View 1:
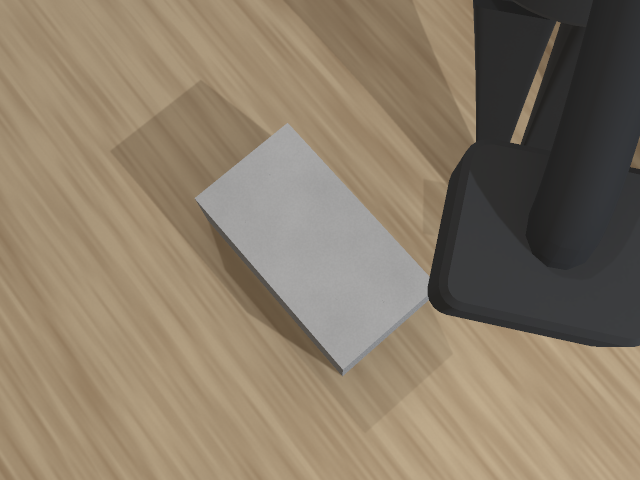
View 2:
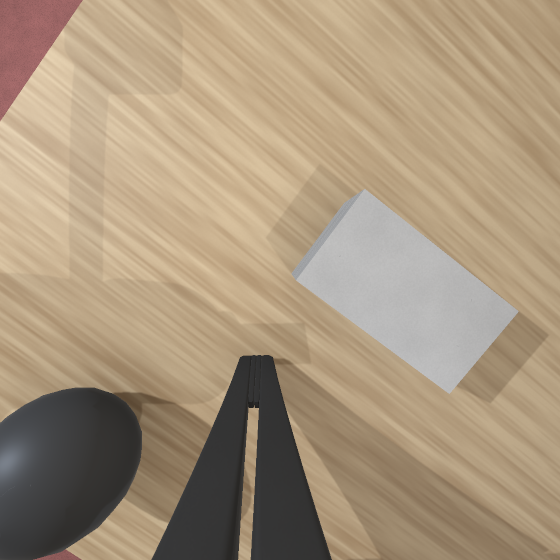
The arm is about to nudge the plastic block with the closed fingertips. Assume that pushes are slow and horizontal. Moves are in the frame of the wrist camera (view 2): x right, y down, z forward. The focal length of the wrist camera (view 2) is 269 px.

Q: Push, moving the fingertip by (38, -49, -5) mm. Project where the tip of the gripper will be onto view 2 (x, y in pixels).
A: (331, 264)

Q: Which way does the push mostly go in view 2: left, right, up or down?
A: up

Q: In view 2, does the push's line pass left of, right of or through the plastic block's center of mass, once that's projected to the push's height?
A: Left of it

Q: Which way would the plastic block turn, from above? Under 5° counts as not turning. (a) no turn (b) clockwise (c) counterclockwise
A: b
